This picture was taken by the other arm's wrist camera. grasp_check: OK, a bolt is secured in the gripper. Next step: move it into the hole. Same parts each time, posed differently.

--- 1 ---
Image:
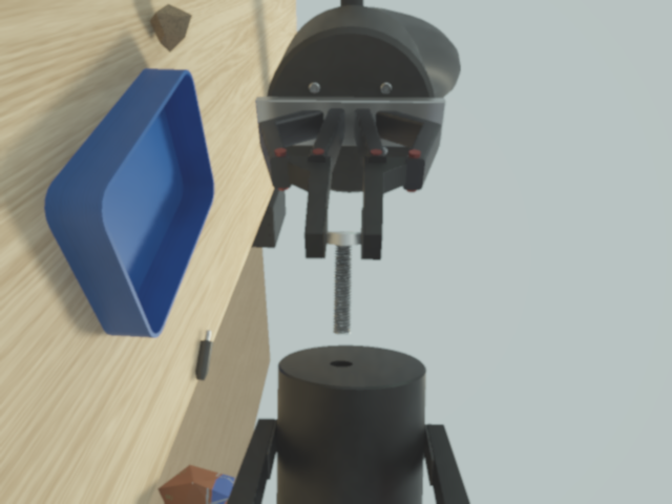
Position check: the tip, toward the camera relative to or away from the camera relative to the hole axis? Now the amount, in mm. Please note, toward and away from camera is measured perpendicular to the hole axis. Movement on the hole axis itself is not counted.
0.0 mm
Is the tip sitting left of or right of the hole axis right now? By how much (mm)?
0.0 mm
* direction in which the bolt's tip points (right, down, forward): [-0.02, 1.00, 0.06]

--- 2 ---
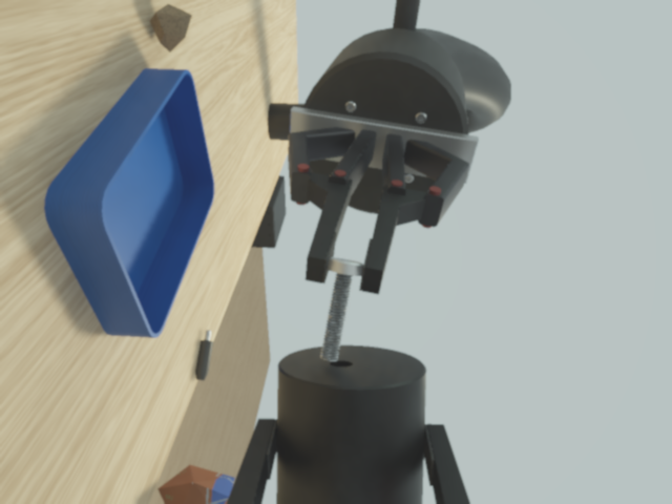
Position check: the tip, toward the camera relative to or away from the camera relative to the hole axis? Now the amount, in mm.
0.4 mm away
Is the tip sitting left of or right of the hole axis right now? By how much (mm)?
4.1 mm left
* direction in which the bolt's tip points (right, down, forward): [-0.18, 0.98, 0.07]

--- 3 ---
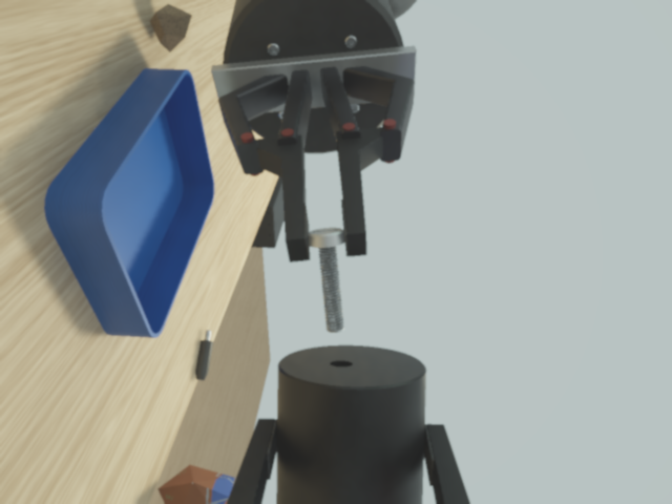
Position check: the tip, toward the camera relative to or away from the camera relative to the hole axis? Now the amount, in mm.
0.1 mm away
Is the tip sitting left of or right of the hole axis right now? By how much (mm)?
2.1 mm left
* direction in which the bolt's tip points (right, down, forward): [0.09, 0.97, 0.24]

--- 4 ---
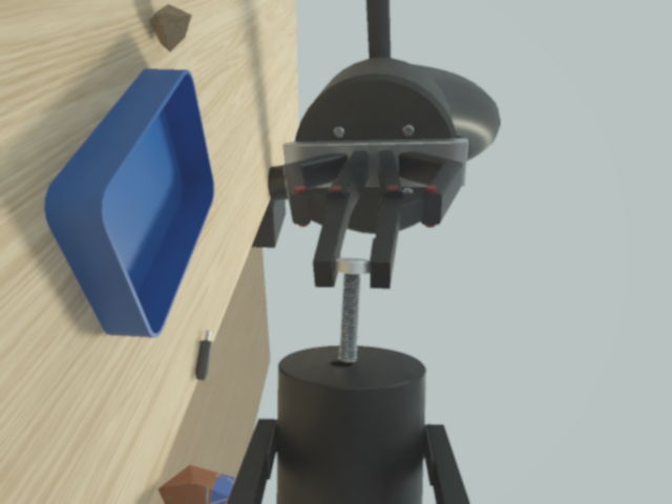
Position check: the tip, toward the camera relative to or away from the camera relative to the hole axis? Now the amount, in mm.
0.2 mm toward
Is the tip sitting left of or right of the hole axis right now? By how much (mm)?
2.0 mm right
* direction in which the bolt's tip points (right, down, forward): [-0.05, 1.00, 0.08]

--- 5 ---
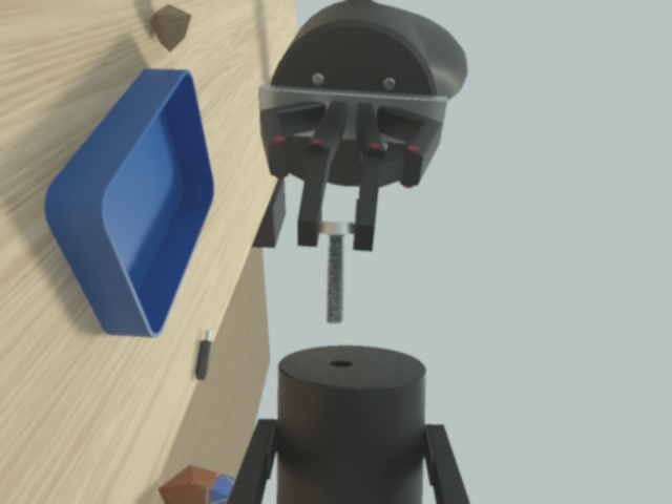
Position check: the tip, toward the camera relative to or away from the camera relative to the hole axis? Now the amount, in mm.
0.5 mm away
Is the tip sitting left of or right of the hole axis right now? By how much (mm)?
2.4 mm left
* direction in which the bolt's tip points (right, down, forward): [-0.02, 1.00, 0.06]

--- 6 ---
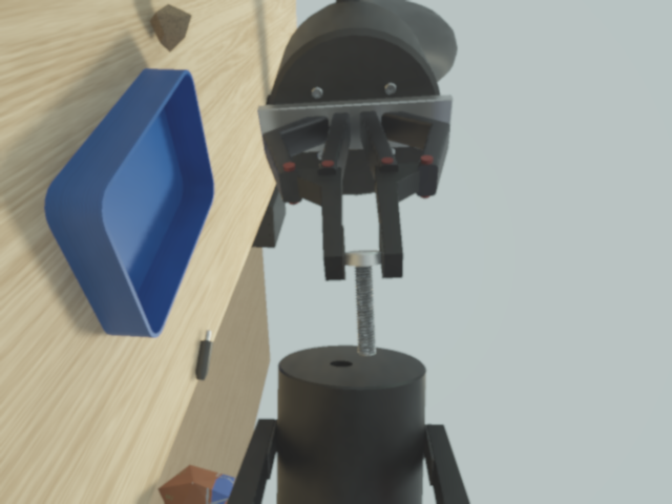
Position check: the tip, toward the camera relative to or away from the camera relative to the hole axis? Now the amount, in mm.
2.6 mm toward
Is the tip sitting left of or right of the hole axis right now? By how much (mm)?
8.1 mm right
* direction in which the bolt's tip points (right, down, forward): [0.05, 0.99, 0.10]

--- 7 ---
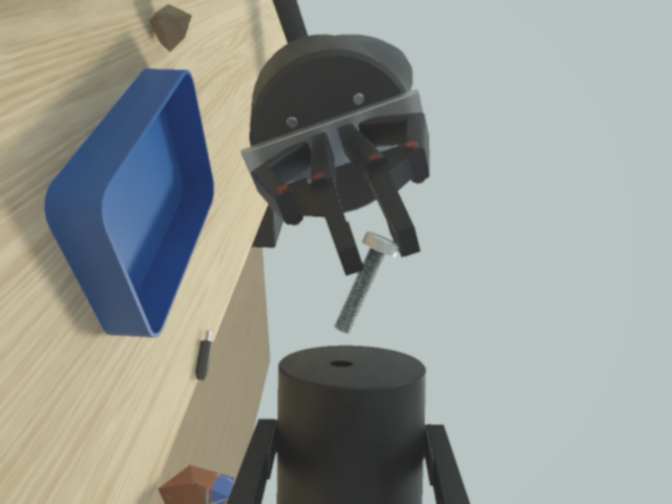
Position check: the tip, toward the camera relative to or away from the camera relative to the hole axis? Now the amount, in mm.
0.0 mm
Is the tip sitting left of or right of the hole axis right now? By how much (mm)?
0.0 mm
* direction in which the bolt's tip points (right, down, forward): [-0.40, 0.91, 0.14]

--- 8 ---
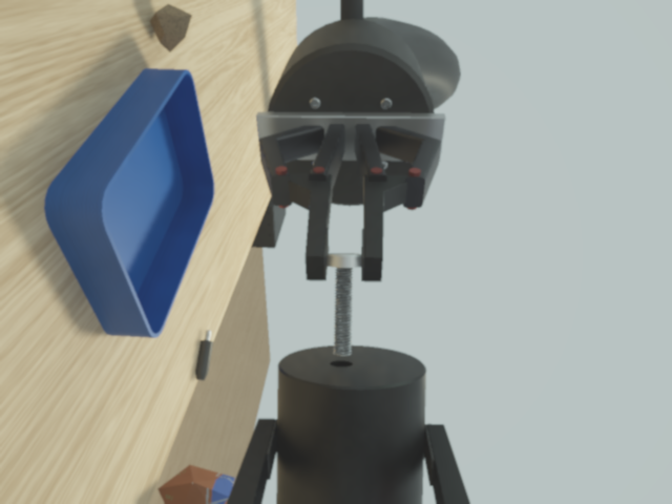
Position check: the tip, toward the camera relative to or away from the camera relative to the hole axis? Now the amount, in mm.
0.5 mm away
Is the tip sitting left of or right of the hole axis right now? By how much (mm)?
0.3 mm right
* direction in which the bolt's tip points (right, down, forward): [-0.02, 1.00, 0.06]
